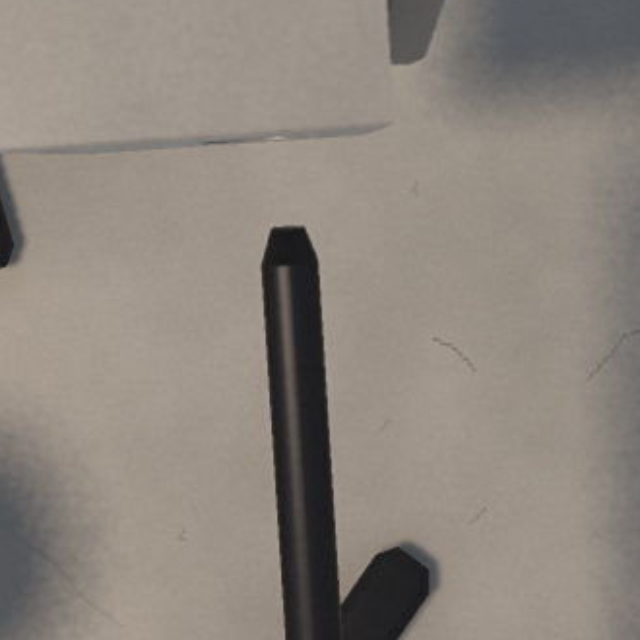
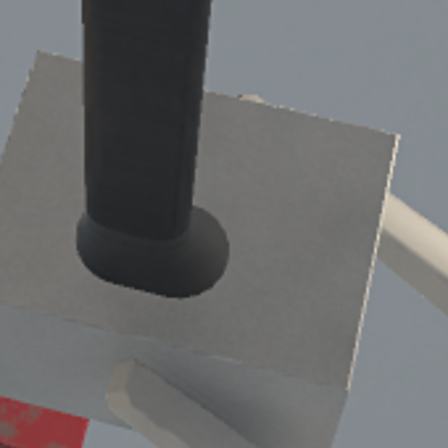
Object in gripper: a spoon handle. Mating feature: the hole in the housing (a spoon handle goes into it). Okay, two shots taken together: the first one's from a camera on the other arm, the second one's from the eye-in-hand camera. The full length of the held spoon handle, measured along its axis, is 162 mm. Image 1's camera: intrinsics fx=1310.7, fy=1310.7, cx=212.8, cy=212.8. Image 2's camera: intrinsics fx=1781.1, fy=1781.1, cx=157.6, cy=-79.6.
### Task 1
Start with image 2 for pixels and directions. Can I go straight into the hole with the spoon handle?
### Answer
Yes. It's lined up and straight, so slide it straight in.
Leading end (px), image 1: [287, 227]
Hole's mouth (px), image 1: [260, 139]
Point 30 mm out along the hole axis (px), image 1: [276, 392]
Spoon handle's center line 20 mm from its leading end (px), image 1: [298, 394]
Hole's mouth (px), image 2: [152, 243]
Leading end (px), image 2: [137, 223]
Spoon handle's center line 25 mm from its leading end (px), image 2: [141, 132]
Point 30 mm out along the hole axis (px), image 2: [157, 139]
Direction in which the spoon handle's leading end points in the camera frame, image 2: [-0.03, 0.57, 0.82]
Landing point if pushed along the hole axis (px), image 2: [136, 257]
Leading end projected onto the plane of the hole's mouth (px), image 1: [282, 138]
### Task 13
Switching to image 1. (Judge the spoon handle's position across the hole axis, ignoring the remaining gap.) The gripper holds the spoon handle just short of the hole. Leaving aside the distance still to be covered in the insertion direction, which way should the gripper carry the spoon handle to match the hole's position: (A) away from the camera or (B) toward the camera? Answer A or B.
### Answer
B
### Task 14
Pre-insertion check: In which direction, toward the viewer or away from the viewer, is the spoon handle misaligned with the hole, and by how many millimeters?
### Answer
Away from the viewer, 1.5 mm
